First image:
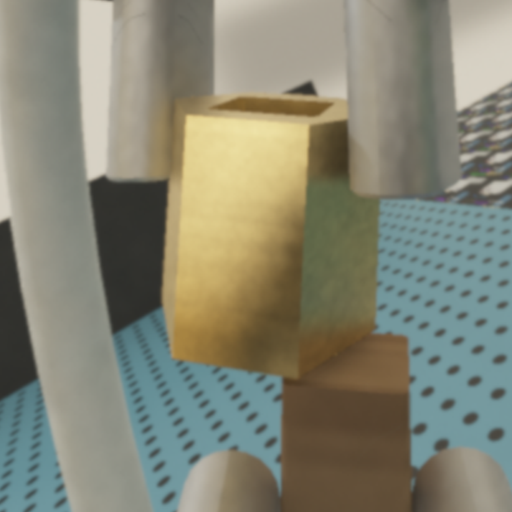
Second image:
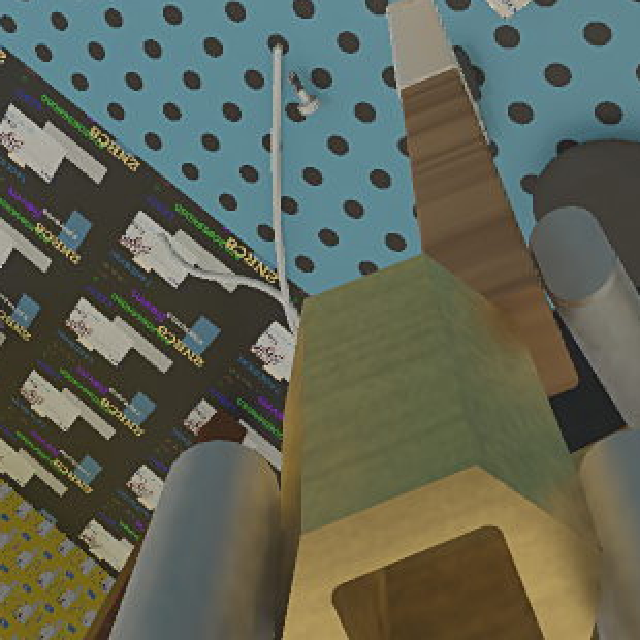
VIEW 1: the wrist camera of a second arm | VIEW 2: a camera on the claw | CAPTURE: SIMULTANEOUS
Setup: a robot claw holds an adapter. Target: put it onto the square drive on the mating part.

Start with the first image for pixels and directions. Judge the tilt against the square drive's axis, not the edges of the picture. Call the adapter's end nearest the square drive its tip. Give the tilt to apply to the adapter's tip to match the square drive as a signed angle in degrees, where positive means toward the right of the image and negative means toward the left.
+2°
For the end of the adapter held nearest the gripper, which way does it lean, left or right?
right
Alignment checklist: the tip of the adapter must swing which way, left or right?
right
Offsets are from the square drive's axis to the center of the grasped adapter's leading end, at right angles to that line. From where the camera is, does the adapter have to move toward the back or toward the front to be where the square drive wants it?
front
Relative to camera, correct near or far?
Near
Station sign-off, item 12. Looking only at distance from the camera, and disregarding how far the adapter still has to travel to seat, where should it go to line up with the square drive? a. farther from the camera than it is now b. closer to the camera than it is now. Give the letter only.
b
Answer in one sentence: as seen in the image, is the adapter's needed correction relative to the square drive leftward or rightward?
Its needed correction is rightward.
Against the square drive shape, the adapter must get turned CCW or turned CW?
CCW
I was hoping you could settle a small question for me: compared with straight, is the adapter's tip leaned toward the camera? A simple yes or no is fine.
No
